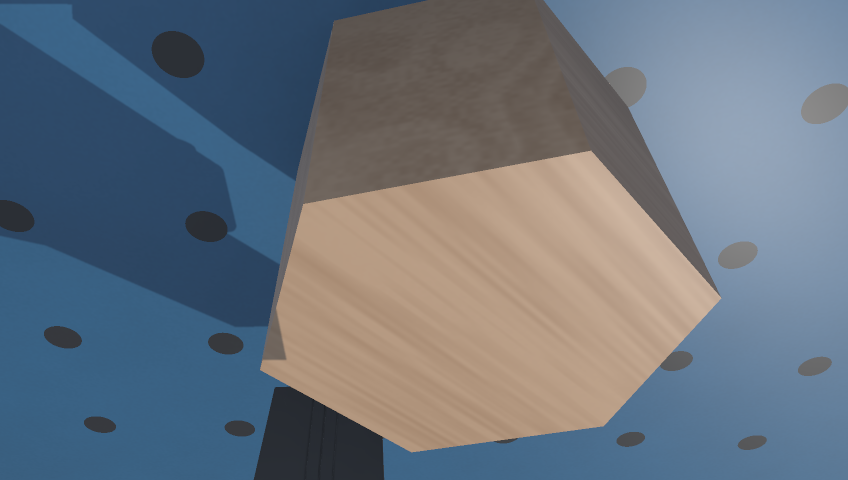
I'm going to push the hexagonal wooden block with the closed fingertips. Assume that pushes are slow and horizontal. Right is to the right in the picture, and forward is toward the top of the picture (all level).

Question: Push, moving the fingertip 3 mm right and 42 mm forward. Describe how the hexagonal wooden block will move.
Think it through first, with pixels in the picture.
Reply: The push goes from (329, 401) to (320, 237).
In the picture, it goes mostly up.
The center of mass is at (467, 221). Projected to the push's height, it's at (465, 200).
The push's line passes left of the center of mass.
Pushing up, left of the center of mass, turns it clockwise.
Answer: It slides, and turns clockwise by about 20° (seen from above).

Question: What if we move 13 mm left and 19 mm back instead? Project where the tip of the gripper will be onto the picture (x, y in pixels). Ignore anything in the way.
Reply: (275, 454)

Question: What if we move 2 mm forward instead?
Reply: (328, 394)

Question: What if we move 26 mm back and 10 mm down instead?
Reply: (344, 428)
